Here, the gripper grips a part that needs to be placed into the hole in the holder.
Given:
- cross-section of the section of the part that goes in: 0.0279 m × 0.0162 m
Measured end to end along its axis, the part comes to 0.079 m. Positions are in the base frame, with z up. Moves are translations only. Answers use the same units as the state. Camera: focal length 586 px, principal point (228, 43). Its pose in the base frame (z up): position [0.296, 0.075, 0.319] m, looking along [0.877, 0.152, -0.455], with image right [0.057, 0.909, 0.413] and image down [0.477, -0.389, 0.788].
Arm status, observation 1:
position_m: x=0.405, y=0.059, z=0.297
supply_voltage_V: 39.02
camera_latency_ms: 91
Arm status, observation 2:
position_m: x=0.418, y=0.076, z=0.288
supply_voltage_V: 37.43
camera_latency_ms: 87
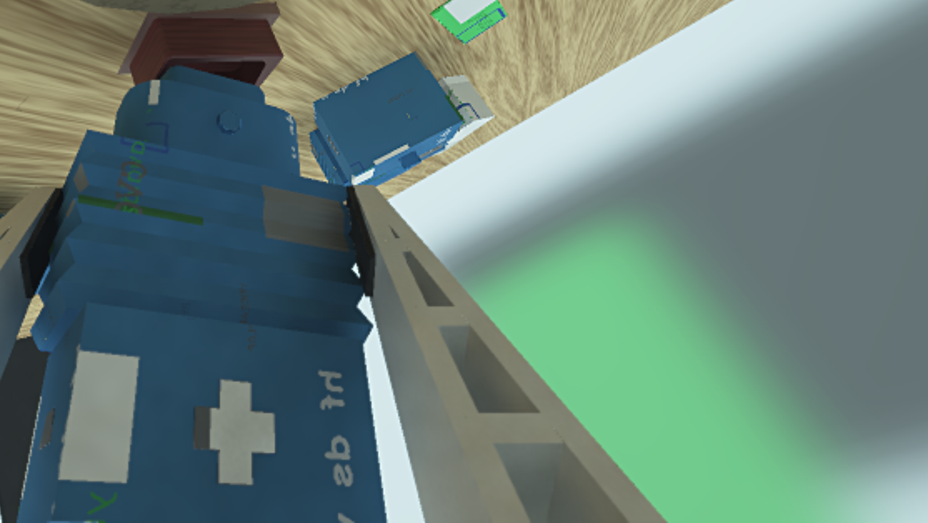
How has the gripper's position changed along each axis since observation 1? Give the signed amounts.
x=0.013, y=0.017, z=-0.009
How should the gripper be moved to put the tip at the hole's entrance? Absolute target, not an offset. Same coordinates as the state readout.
x=0.422, y=0.079, z=0.284
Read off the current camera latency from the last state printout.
87 ms
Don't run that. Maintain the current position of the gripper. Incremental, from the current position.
x=0.000, y=0.000, z=0.000
